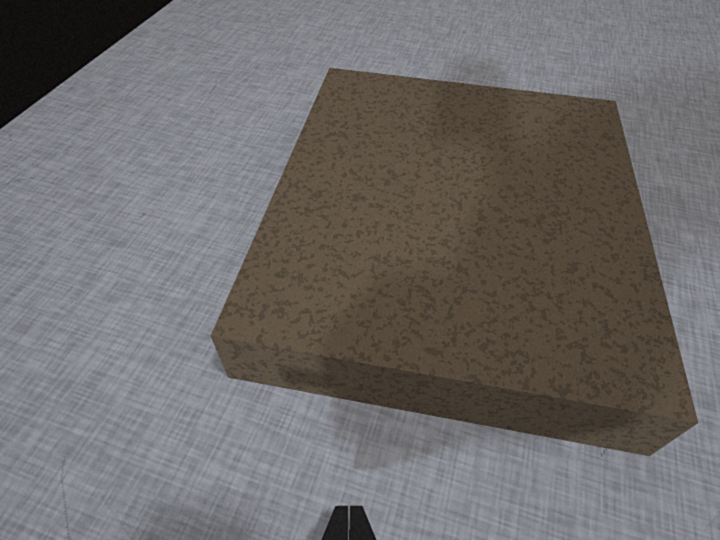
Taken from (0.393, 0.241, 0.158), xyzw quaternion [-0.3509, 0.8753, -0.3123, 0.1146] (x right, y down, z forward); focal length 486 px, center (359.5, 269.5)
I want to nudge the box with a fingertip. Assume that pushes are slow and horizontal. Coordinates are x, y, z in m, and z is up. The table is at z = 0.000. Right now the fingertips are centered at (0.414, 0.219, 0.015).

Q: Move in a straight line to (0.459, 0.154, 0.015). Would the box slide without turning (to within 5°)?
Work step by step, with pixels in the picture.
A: The push goes from (348, 513) to (383, 284).
In the picture, it goes mostly up.
The center of mass is at (452, 217).
The push's line passes left of the center of mass.
Pushing up, left of the center of mass, turns it clockwise.
Answer: No.
